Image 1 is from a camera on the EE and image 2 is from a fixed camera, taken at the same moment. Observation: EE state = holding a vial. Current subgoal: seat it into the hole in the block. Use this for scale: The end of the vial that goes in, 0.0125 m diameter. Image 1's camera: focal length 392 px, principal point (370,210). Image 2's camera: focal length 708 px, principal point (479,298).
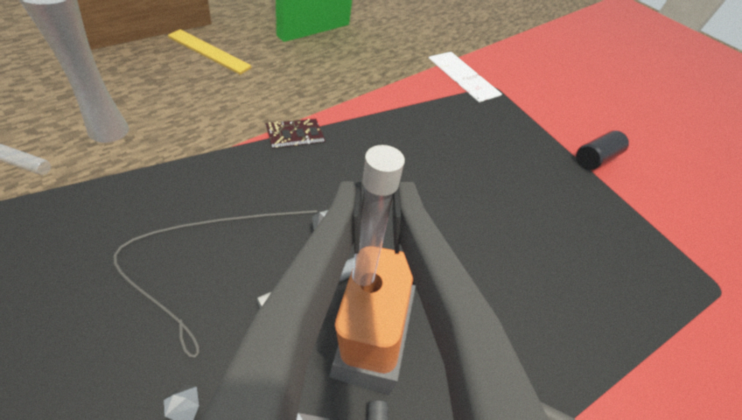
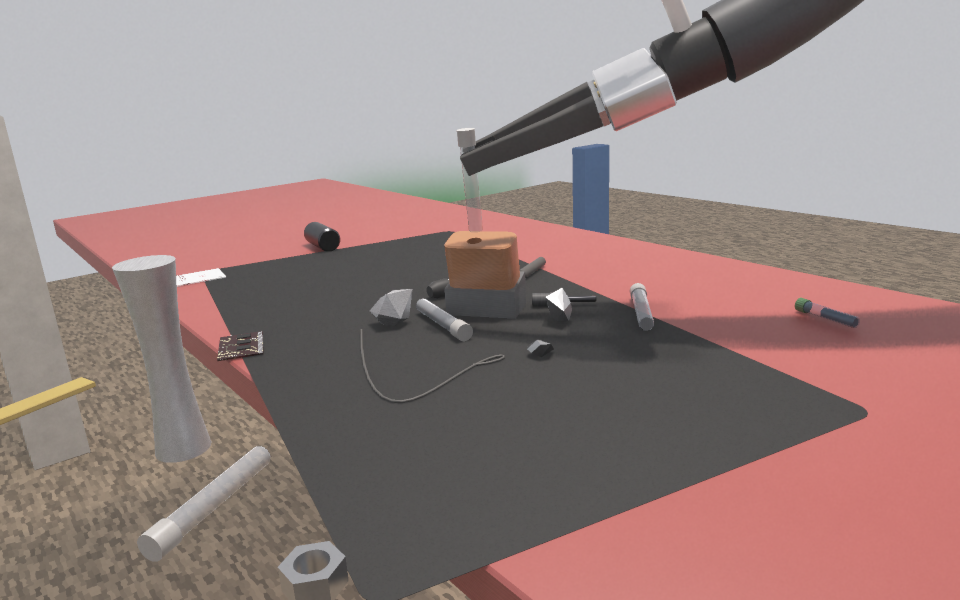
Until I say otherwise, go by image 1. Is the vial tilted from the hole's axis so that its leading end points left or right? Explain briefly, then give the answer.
Leading end at (363,276)
50 mm back along its center line: (373,219)
If it were straight, that would be at (361,219)
The difference has a component of 12.7 px right
At about 2.18 px/mm, that's 12.7 / 2.18 = 5.8 mm
Its back end leans asin(5.8 / 50) = 7° that way, so its leading end points left
Answer: Left
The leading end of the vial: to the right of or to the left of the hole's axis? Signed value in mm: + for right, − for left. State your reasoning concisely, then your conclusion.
Leading end at (363,276), hole at (371,282)
Gap along the axis ≈ 11.3 mm
Pushed straight in, it lands at (363,287)
Its miss has a component of 7.6 px left
Scale that way ≈ 1.73 px/mm
Offset = 7.6 / 1.73 = 4.4 mm
Answer: -4.4
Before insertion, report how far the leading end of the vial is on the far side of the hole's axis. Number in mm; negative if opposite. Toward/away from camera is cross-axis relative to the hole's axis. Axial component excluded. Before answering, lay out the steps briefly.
Image 1: leading end at (363,276), hole at (371,282)
Image 2: leading end at (476,230), hole at (474,240)
Let g be the gap along the axis, d the offset away from image 1's camera, and s the offset to the right in image 1
s ≈ -4.4 mm
In image 1 it looks 3.2 mm out along the axis: 0.51 g + 0.86 d + 0.02 s = 3.2
In image 2 it looks 8.6 mm out along the axis: 0.92 g + 0.03 d + 0.39 s = 8.6
Solving: g = 11.3 mm, d = -2.9 mm
Answer: -2.9
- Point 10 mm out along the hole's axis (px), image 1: (371,273)
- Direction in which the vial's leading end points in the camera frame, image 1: [-0.11, 0.65, 0.75]
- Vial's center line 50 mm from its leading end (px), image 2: (470,174)
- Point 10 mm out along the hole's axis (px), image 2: (473,230)
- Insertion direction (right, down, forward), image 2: [0.10, 0.88, 0.47]
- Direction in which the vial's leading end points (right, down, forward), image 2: [0.10, 0.93, 0.36]
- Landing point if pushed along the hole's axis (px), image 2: (477,242)
